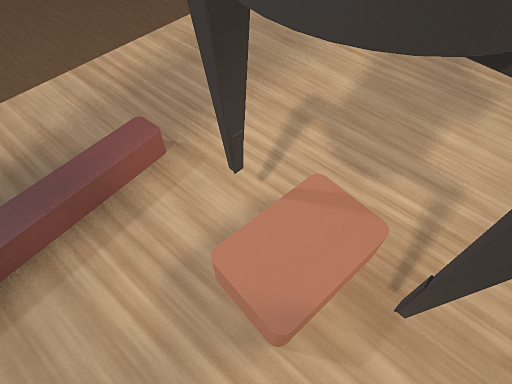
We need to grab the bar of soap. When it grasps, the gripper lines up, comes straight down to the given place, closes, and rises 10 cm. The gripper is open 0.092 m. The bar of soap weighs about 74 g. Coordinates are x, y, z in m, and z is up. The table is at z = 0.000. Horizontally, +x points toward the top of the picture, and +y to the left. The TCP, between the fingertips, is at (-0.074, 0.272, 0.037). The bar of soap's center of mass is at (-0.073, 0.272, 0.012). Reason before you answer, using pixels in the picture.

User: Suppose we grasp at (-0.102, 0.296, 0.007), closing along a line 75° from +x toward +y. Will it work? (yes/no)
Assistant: Open fingertips: (163, 287) and (353, 339)
Their height above the table: 0.007 m
Way in: clear.
The fingers overlap it by 0.016 m from their tips.
They meet a corner or a slope.
That's too steep for friction to hold.
Answer: no
